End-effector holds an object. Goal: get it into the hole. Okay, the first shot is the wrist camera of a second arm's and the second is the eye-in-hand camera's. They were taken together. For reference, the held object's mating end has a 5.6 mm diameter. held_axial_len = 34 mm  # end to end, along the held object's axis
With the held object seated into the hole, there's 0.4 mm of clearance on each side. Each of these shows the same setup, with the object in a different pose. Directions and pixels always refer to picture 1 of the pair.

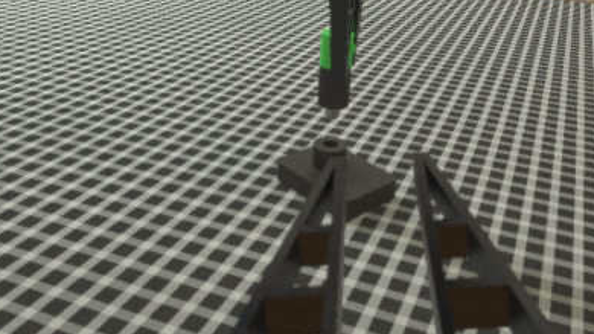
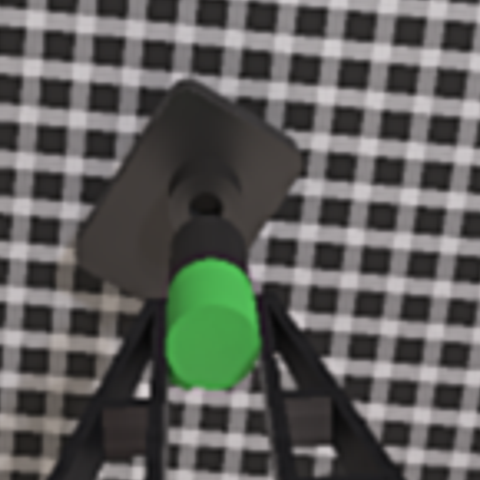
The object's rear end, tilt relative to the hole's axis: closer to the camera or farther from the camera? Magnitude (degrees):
0°

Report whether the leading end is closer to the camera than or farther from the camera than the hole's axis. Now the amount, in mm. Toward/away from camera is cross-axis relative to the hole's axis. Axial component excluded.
0.0 mm

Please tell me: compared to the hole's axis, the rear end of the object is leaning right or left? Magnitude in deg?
0°

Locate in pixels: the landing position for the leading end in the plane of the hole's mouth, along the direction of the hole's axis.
(330, 143)

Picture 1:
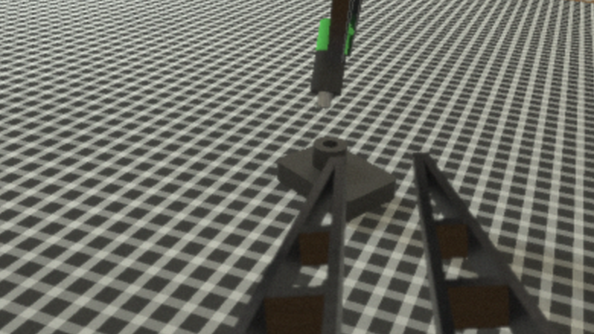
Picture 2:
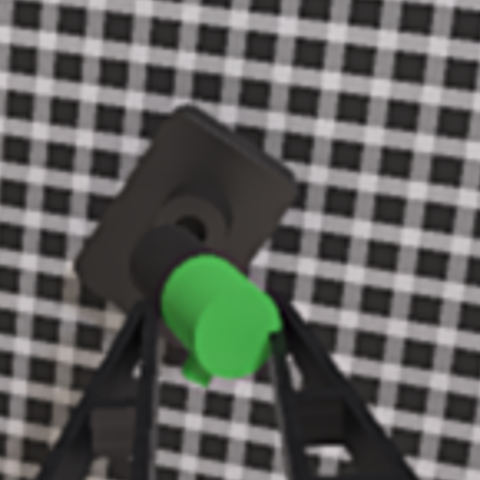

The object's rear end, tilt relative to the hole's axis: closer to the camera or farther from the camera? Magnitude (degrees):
farther, 32°

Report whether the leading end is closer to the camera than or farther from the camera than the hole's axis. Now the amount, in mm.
closer, 2.7 mm

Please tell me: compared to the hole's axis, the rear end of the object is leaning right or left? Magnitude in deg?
right, 4°

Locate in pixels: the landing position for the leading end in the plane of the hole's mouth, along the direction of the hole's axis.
(321, 146)

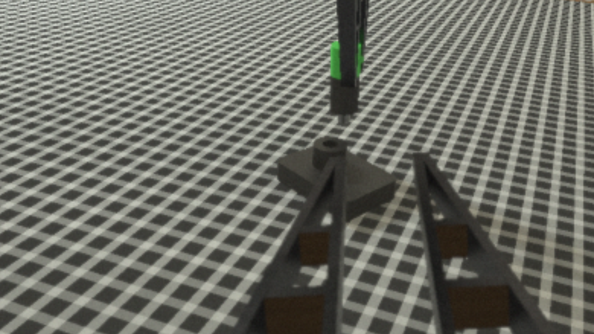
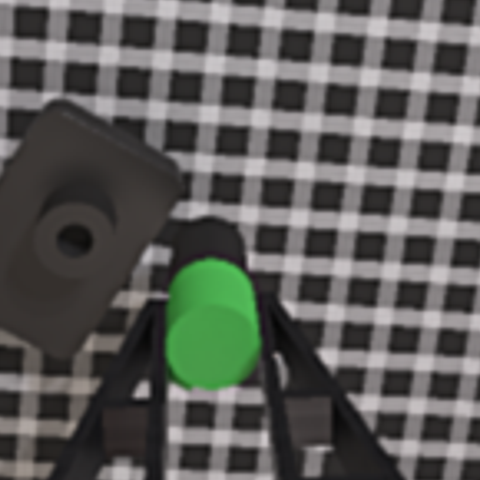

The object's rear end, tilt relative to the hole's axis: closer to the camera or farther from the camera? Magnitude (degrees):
closer, 2°

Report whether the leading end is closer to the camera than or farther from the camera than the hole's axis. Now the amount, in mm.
farther, 22.0 mm

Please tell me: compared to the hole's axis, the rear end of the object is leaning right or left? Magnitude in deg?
left, 2°

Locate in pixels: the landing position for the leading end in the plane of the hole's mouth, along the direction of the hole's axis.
(343, 122)

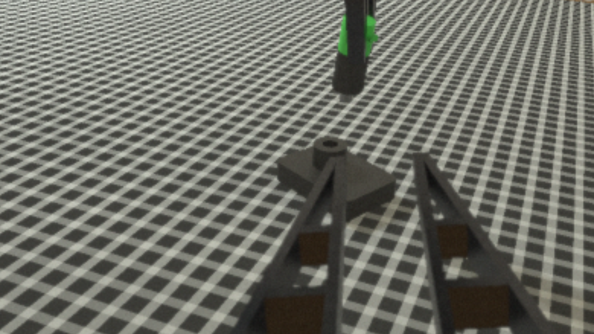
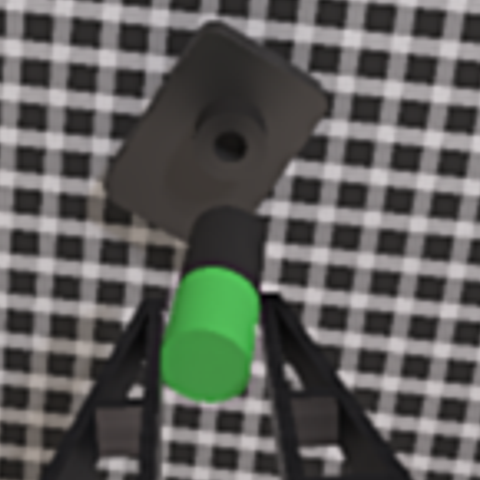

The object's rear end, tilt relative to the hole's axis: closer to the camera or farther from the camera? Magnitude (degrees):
closer, 8°

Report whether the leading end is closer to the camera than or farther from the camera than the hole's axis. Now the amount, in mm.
closer, 0.6 mm

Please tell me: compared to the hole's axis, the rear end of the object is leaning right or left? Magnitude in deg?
right, 6°

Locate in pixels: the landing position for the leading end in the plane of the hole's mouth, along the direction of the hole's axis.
(342, 145)

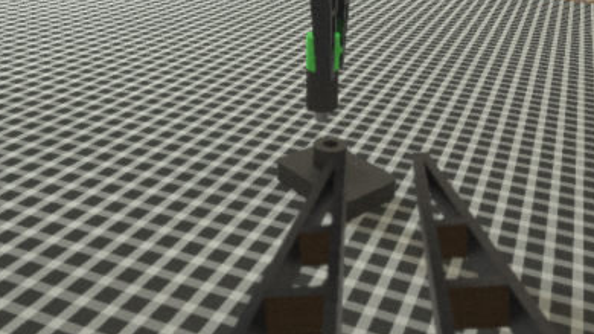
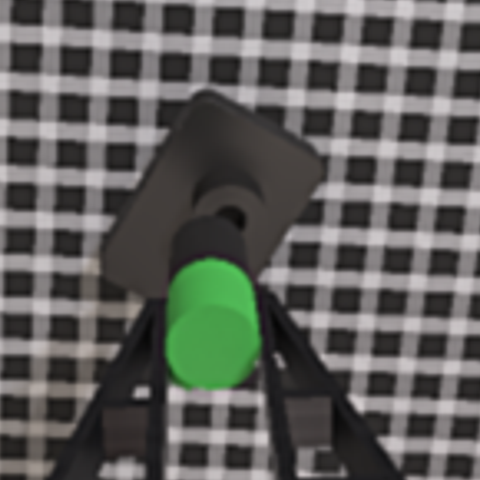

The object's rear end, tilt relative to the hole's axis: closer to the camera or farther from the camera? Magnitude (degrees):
0°

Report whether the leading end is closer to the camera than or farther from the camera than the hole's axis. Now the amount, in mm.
closer, 3.5 mm

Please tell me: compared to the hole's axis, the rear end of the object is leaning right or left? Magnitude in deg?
left, 2°

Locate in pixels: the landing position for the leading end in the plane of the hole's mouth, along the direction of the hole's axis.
(319, 147)
